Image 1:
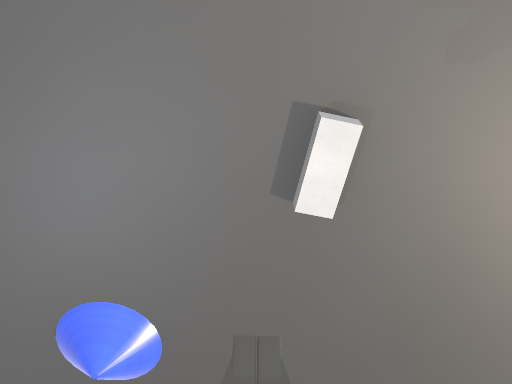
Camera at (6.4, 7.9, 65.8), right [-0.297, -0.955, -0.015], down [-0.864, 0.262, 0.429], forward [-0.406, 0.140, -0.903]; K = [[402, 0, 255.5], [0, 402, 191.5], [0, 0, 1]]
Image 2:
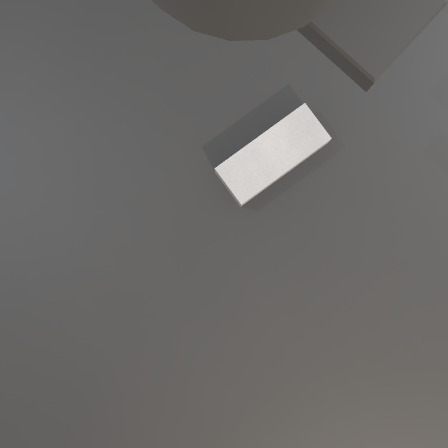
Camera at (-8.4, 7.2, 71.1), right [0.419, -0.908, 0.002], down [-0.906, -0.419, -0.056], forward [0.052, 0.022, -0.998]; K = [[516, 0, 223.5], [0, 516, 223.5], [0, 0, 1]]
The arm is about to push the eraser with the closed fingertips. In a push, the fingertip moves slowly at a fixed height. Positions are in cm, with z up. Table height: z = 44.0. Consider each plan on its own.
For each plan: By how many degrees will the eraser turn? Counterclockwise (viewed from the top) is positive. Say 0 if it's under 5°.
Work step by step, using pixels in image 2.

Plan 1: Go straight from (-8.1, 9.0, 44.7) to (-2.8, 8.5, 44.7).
Center of mass: (272, 155)
Path: (193, 232) to (245, 144)
Looking along the push, its line passes 1.5 cm left of the center of mass.
Pushing on the left turns it clockwise.
Answer: -16

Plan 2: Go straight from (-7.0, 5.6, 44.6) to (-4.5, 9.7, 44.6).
Center of mass: (272, 155)
Path: (262, 239) to (211, 163)
Looking along the push, its line passes 2.8 cm left of the center of mass.
Pushing on the left turns it clockwise.
Answer: -45

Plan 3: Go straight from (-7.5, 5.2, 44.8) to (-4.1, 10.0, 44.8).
Center of mass: (272, 155)
Path: (264, 251) to (209, 152)
Looking along the push, its line passes 2.8 cm left of the center of mass.
Pushing on the left turns it clockwise.
Answer: -50

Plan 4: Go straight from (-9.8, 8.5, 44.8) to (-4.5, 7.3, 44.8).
Center of mass: (272, 155)
Path: (188, 266) to (252, 181)
The line of the push goes through the center of mass.
That leaves almost no lever to turn it.
Answer: 0

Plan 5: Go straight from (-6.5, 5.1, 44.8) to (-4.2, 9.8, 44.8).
Center of mass: (272, 155)
Path: (275, 235) to (210, 155)
Looking along the push, its line passes 2.5 cm left of the center of mass.
Pushing on the left turns it clockwise.
Answer: -49
